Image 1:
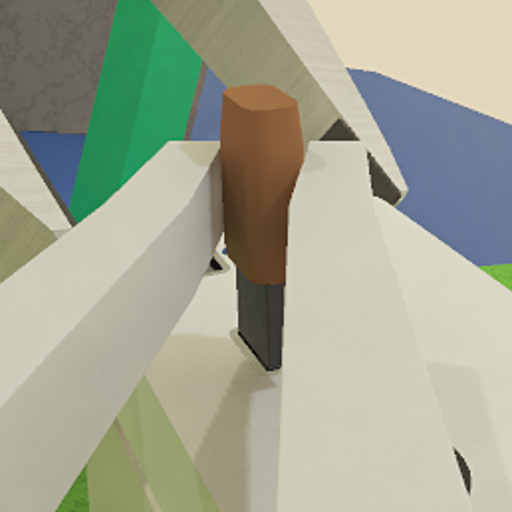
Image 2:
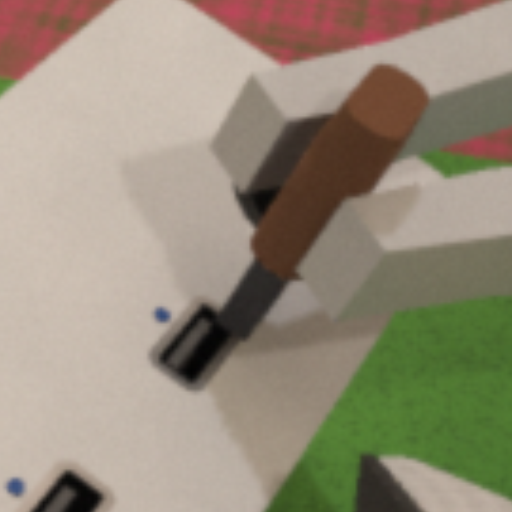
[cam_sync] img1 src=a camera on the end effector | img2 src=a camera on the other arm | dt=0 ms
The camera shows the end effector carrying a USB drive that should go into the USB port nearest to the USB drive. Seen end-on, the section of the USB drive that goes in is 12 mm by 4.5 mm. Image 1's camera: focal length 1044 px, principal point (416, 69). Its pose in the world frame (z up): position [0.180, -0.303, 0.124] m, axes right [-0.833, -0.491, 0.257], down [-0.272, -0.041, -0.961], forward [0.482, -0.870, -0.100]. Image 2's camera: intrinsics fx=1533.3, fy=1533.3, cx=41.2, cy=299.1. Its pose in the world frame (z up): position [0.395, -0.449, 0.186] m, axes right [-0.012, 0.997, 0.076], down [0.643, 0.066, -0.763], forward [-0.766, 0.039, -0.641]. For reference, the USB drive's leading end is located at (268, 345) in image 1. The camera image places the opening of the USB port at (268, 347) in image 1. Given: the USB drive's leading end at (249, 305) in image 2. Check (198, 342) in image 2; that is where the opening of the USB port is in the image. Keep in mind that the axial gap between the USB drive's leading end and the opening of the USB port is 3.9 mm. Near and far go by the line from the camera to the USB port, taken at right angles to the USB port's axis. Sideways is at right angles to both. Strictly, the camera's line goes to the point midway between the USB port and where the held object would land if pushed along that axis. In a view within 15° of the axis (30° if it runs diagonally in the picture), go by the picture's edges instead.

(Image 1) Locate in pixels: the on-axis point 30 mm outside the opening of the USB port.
(262, 144)

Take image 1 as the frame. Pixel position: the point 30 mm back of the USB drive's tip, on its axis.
(260, 131)

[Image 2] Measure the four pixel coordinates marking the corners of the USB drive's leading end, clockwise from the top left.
(254, 269), (285, 290), (244, 343), (212, 321)

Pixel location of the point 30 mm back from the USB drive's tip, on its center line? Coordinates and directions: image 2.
(367, 131)

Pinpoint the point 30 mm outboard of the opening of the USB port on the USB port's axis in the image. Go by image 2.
(309, 170)

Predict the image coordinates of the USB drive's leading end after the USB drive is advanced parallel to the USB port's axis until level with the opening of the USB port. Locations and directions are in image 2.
(236, 325)

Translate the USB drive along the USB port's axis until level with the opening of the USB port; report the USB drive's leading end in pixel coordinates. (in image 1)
(269, 372)

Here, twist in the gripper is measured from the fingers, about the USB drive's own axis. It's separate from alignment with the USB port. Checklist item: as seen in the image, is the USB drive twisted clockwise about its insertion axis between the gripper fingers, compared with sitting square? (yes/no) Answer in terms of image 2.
No

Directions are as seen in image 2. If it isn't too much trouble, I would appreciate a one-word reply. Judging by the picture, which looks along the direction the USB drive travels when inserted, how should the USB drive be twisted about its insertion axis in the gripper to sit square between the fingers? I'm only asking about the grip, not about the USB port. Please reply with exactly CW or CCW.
CW

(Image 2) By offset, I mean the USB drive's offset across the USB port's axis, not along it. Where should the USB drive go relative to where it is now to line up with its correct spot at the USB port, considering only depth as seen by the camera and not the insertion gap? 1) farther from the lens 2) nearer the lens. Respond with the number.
2

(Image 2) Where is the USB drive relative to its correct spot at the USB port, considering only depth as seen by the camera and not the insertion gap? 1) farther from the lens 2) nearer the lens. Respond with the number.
1

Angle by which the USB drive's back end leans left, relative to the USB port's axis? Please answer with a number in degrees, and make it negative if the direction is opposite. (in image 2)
0
